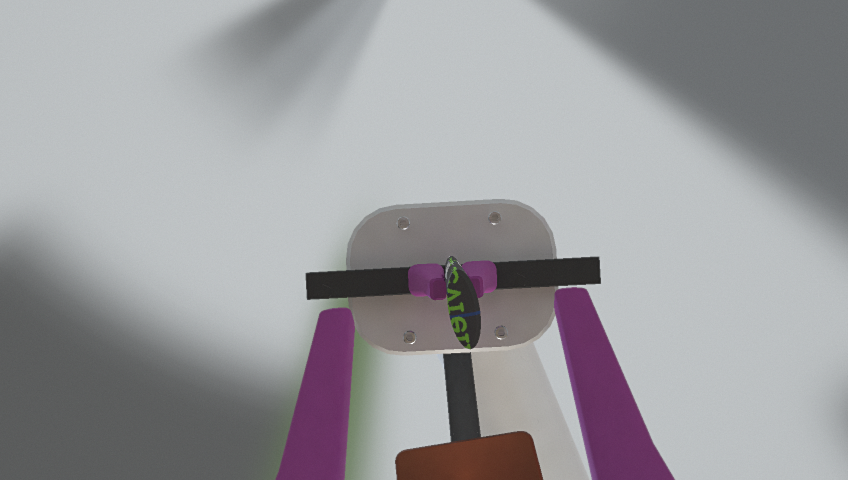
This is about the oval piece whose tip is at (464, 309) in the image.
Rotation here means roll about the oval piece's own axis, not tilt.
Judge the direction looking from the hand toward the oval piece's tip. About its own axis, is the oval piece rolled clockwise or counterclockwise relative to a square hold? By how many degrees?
6.5 degrees clockwise
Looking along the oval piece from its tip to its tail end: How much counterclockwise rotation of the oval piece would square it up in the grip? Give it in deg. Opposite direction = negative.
-6.5
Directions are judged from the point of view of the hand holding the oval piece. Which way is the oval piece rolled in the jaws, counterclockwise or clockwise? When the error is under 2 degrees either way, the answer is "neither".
clockwise
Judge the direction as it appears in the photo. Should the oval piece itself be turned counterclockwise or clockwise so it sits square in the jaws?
clockwise
